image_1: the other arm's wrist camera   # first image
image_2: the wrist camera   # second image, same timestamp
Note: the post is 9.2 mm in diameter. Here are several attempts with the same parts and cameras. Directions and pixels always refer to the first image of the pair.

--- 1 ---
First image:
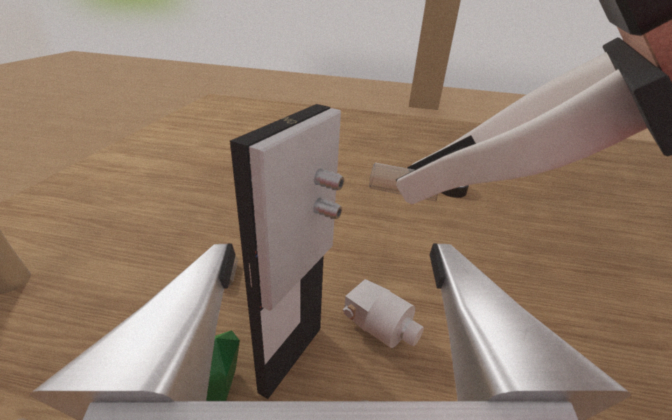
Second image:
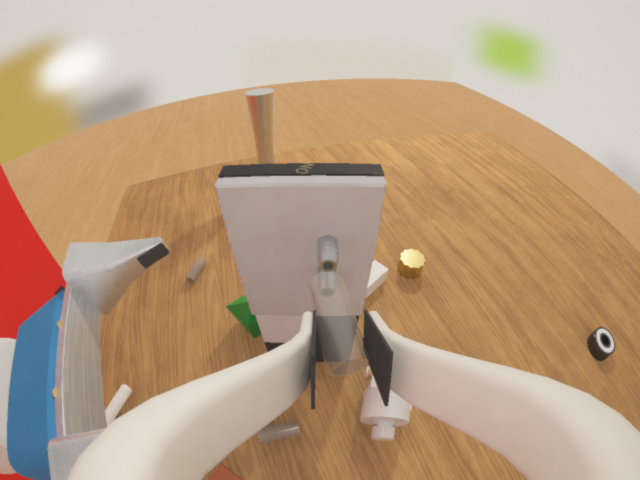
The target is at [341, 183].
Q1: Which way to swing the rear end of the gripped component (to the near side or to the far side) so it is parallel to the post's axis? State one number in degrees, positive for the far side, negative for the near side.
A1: -11

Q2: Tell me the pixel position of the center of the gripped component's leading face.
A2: [372, 175]

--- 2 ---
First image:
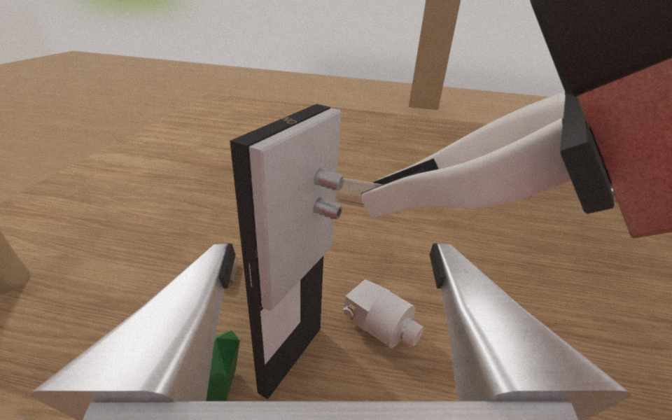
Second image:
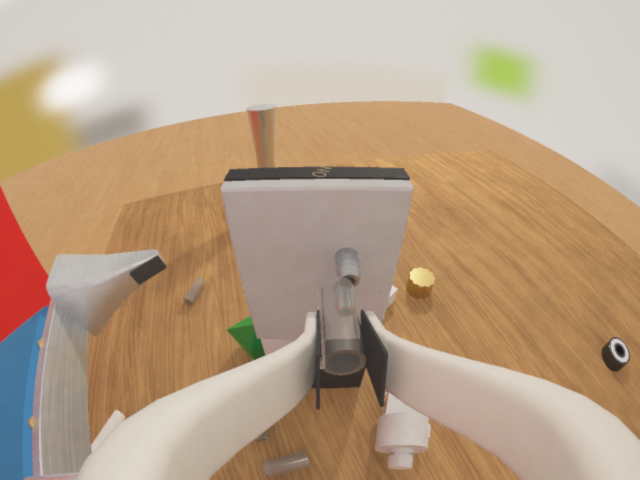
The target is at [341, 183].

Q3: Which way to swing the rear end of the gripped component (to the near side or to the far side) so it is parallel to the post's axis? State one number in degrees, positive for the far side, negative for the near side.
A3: 3

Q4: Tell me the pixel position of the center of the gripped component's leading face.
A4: [341, 190]

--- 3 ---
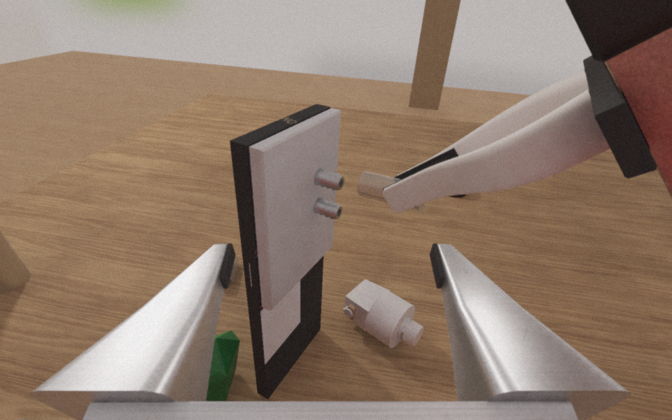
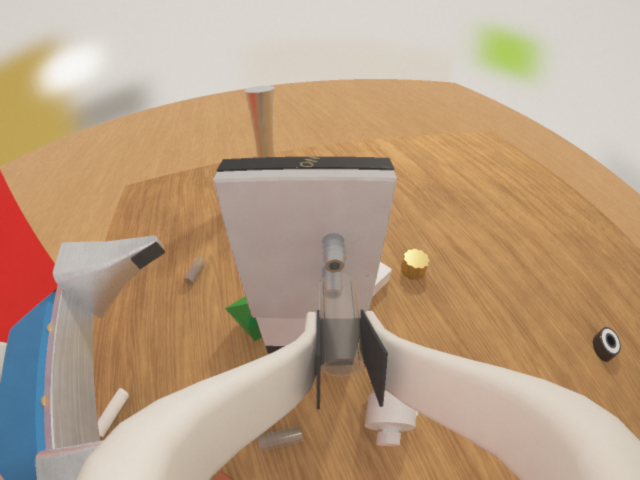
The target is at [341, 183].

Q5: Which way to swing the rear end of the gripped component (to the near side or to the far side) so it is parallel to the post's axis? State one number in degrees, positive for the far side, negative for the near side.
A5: 1

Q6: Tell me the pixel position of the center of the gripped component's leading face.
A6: [362, 183]

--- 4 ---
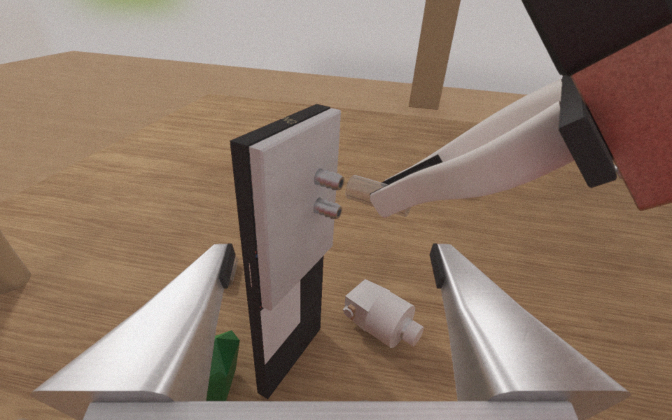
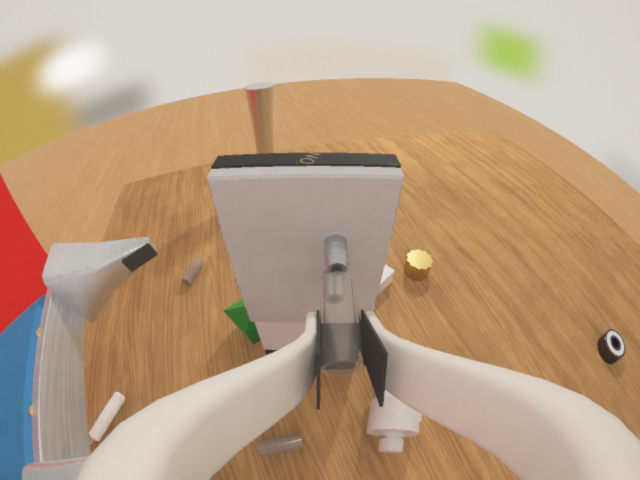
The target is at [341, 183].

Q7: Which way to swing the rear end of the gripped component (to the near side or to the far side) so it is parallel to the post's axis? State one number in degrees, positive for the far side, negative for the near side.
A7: 0

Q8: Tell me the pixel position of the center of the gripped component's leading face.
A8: [350, 186]

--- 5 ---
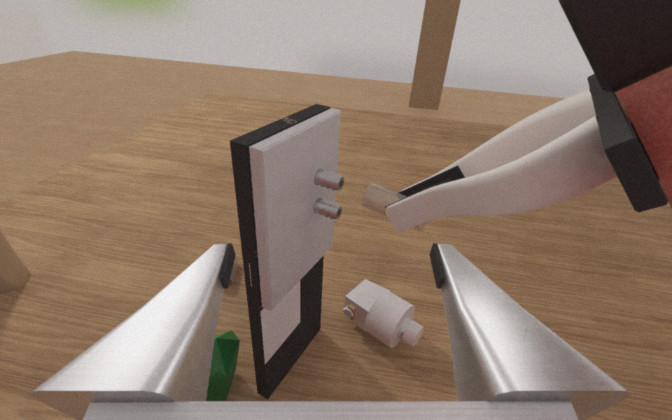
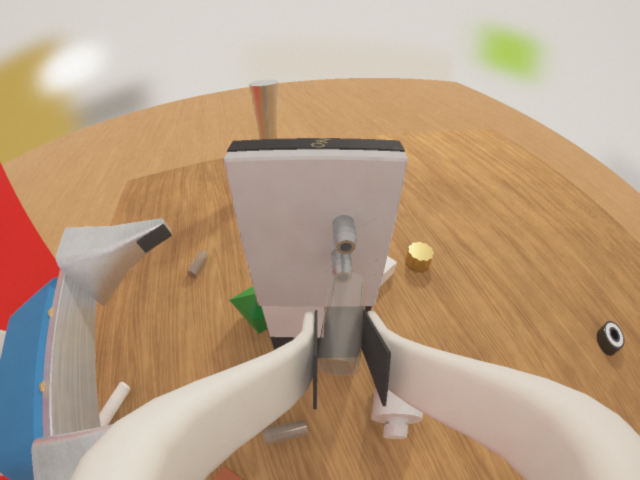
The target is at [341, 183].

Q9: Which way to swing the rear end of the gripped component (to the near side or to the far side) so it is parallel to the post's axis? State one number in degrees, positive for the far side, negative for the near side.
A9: 8

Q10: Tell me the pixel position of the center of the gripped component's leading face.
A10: [368, 195]
